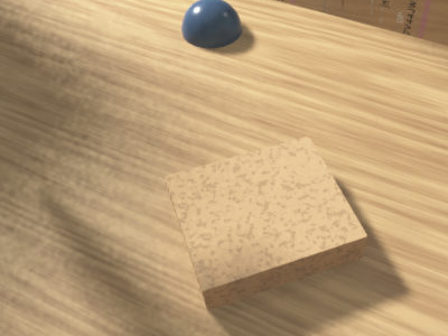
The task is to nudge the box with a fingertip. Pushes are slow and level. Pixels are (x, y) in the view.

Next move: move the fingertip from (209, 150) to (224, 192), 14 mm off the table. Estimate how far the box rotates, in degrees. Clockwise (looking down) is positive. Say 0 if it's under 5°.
-11
